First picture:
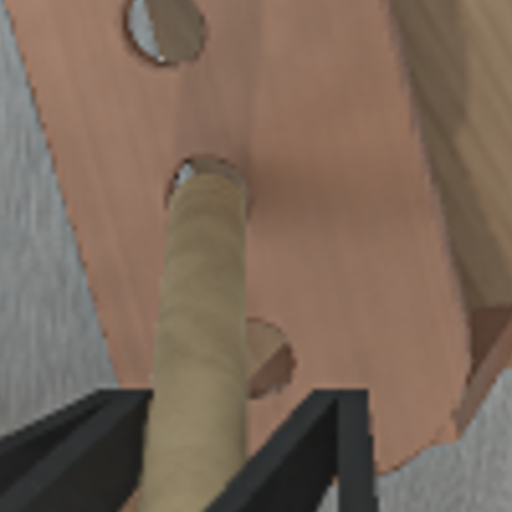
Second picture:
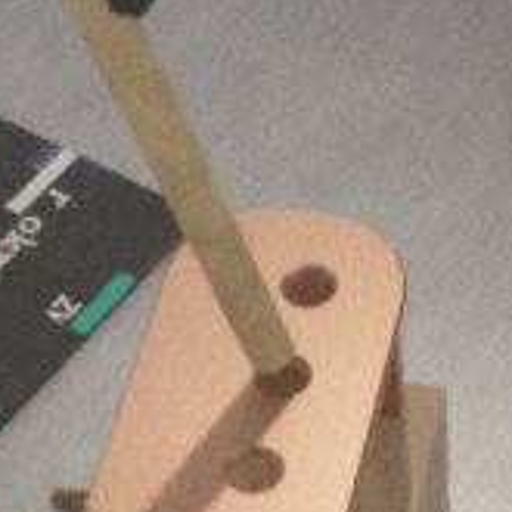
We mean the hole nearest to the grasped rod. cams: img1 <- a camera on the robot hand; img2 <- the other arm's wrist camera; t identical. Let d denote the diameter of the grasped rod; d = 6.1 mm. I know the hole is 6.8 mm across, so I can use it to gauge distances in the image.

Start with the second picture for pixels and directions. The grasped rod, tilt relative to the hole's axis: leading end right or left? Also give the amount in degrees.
Right, 15 deg

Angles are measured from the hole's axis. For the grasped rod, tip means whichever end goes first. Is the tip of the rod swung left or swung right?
It's swung right.

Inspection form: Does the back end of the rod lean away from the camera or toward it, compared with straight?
The back end leans 10° away from the camera.
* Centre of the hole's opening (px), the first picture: x=208, y=197
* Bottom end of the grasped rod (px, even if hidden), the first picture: x=208, y=205
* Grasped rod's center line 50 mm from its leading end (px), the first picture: x=197, y=425
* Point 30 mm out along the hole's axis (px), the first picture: x=68, y=306
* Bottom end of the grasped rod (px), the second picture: x=275, y=359
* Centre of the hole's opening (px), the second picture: x=282, y=375
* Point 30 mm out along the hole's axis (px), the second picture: x=254, y=186
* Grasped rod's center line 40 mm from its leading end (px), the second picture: x=133, y=72
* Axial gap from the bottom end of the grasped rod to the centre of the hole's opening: 0.24 cm
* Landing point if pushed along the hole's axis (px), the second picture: x=277, y=373
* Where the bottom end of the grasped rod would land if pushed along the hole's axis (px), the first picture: x=217, y=198
